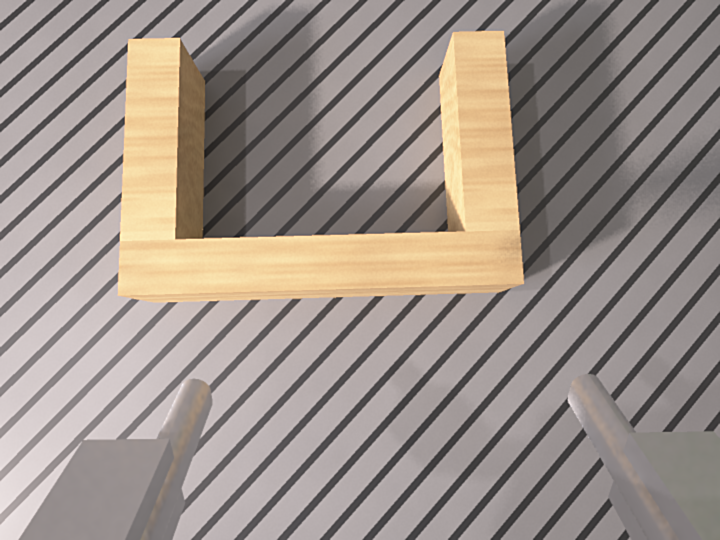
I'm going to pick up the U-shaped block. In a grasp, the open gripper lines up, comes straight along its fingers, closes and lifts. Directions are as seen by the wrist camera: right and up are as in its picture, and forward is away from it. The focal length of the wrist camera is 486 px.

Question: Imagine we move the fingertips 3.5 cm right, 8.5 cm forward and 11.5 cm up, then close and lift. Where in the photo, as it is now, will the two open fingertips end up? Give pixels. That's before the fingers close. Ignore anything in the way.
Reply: [353, 76] and [565, 75]

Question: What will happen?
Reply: It's held firmly, and lifts cleanly.

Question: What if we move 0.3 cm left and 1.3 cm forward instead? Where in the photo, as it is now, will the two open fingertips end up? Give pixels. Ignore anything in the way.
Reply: [214, 382] and [537, 378]

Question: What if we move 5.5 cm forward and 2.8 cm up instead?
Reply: [257, 279] and [505, 277]

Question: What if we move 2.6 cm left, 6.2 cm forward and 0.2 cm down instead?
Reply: [194, 357] and [433, 354]
